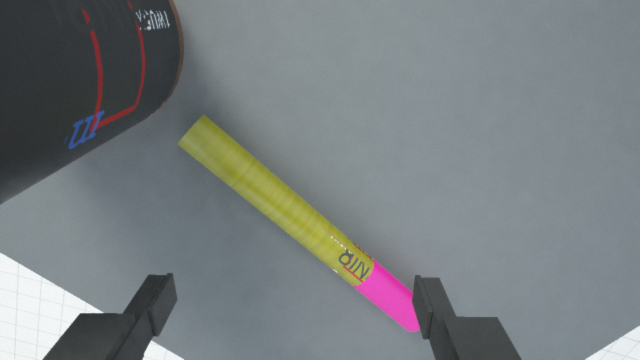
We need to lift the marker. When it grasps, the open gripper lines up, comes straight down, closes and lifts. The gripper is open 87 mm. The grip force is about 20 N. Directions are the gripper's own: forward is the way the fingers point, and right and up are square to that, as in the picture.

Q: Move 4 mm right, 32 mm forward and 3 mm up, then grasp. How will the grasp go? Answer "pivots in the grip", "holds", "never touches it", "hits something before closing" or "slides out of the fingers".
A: slides out of the fingers

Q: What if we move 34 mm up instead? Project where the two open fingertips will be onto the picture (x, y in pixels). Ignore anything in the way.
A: (160, 203) and (423, 205)

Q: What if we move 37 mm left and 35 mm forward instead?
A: (121, 234) and (313, 236)

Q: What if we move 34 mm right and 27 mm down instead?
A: (272, 342) and (492, 344)

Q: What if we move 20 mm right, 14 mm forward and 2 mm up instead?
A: (238, 259) and (457, 261)

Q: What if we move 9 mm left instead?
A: (150, 285) and (387, 288)

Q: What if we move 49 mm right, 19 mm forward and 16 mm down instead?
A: (311, 288) and (514, 290)

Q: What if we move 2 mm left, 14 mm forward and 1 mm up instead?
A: (181, 259) and (399, 261)
